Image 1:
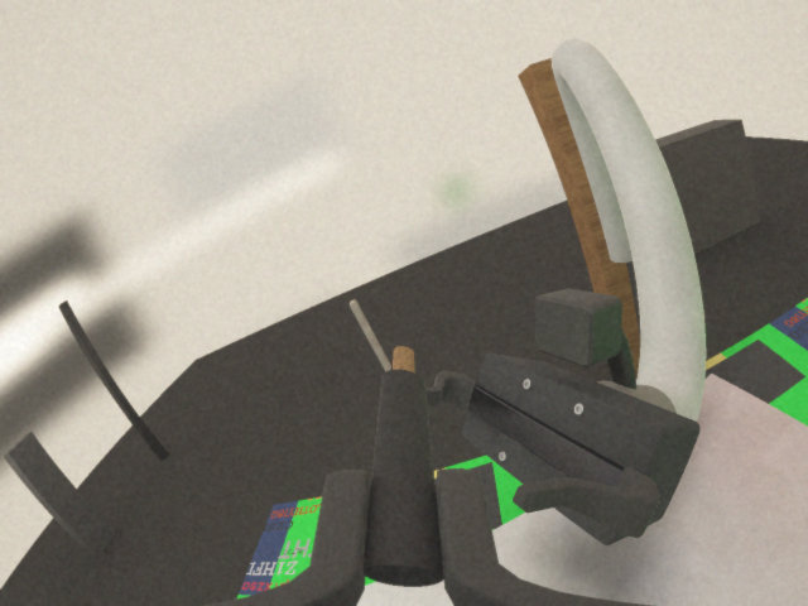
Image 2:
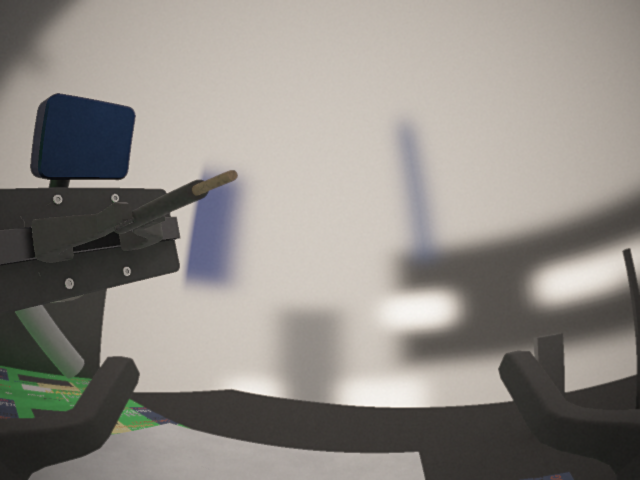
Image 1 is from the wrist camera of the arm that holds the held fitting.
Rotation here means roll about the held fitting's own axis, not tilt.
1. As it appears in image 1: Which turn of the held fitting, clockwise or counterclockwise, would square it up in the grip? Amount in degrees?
counterclockwise, 17.4°

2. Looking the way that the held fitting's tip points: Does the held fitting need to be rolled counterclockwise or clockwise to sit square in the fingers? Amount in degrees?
counterclockwise, 17.4°
